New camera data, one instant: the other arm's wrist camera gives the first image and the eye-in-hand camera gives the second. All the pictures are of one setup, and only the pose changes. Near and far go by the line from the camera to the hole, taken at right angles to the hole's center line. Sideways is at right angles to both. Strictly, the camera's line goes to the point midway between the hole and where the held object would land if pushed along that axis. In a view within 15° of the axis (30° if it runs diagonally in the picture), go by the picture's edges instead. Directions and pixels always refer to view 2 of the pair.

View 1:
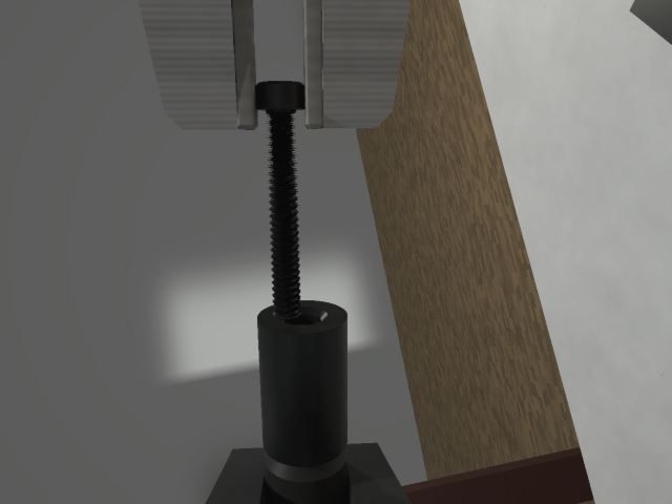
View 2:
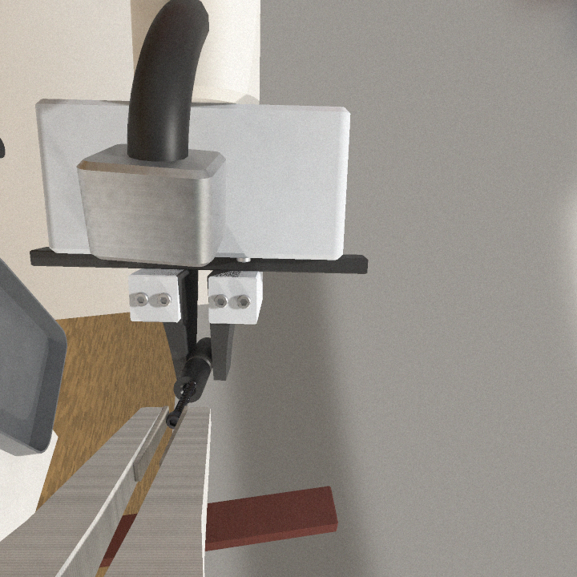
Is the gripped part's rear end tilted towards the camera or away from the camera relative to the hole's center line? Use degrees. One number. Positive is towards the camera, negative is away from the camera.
0
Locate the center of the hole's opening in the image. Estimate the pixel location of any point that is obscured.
(187, 389)
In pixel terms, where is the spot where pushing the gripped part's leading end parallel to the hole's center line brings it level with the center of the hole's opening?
(192, 382)

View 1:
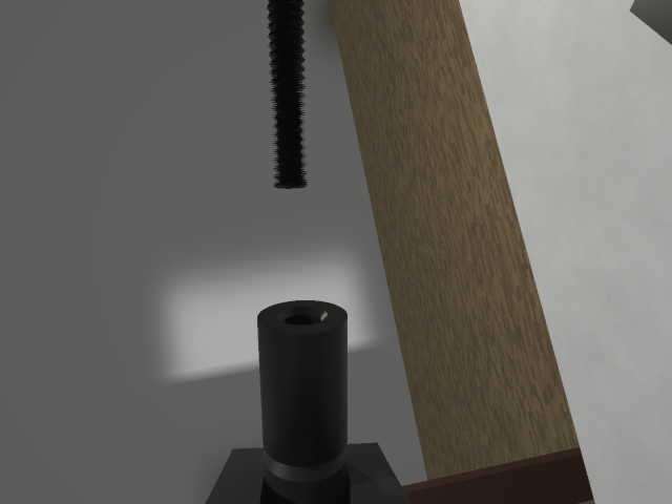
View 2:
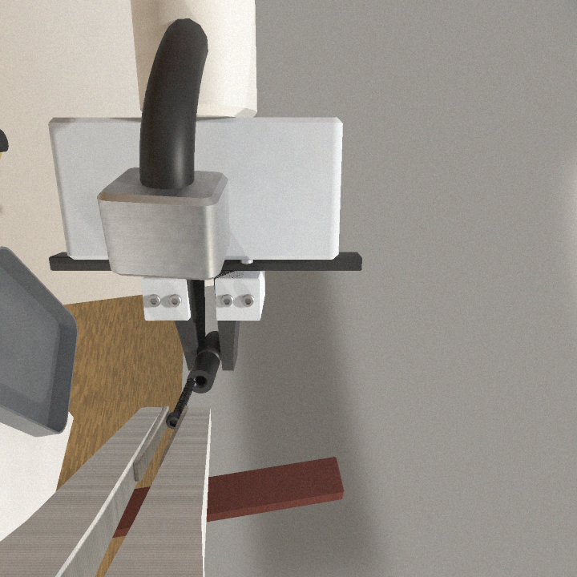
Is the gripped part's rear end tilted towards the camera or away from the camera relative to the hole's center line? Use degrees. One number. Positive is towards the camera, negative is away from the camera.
0
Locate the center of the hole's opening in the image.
(199, 381)
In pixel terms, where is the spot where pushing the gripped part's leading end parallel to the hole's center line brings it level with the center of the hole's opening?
(200, 360)

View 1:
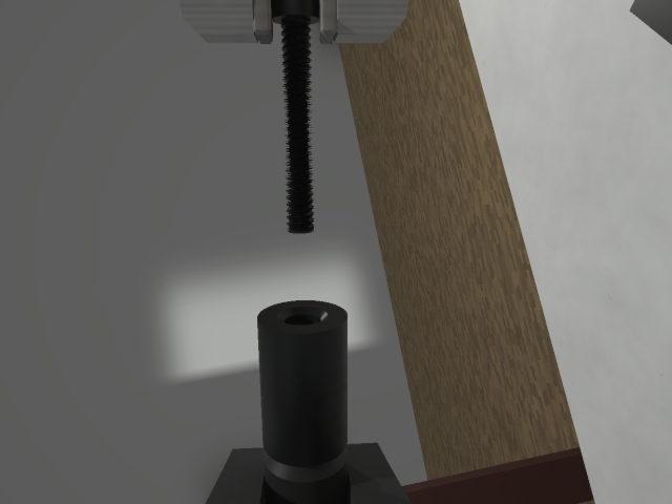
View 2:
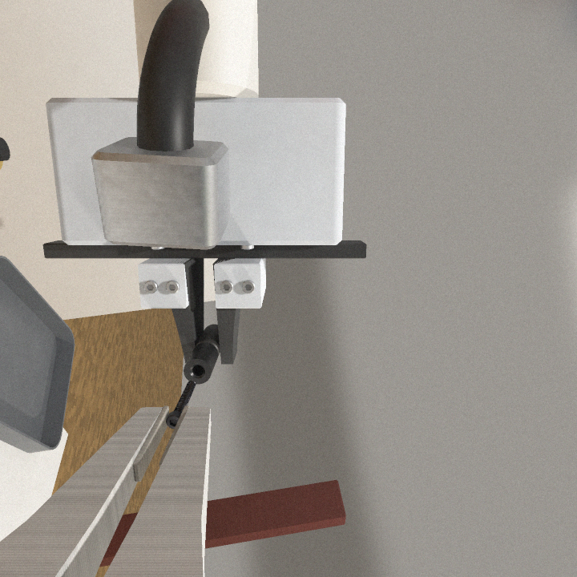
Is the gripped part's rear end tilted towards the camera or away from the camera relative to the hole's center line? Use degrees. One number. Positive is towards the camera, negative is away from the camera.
0
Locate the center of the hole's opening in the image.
(197, 371)
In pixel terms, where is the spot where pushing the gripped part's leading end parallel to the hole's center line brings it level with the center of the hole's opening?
(197, 371)

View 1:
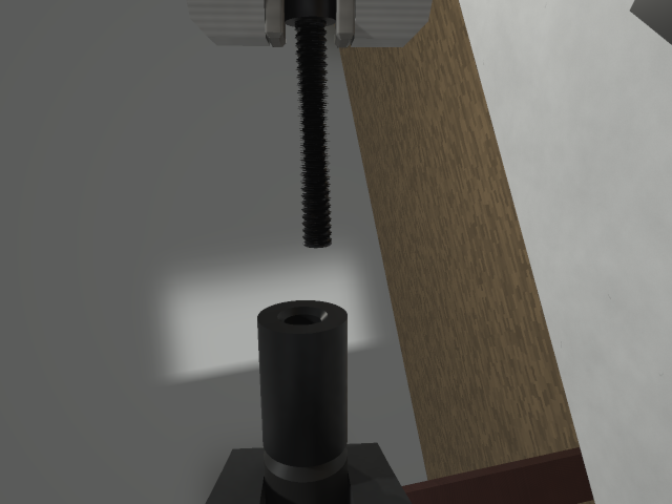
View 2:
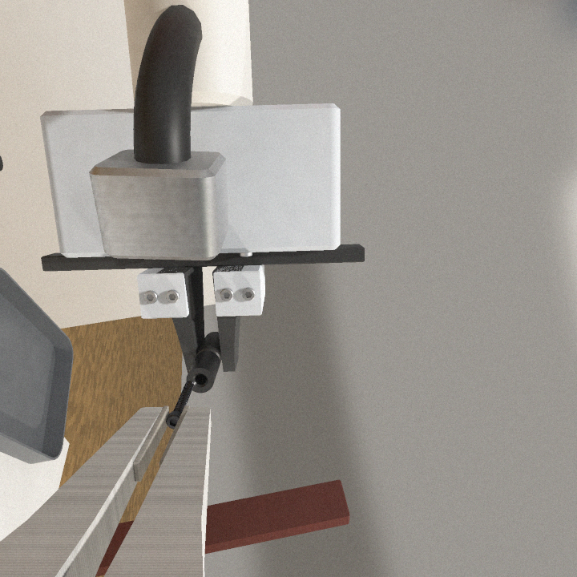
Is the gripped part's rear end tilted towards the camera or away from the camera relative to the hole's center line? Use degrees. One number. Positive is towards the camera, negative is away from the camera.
0
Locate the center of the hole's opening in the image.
(200, 380)
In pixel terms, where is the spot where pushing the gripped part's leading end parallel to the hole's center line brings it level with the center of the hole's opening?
(194, 372)
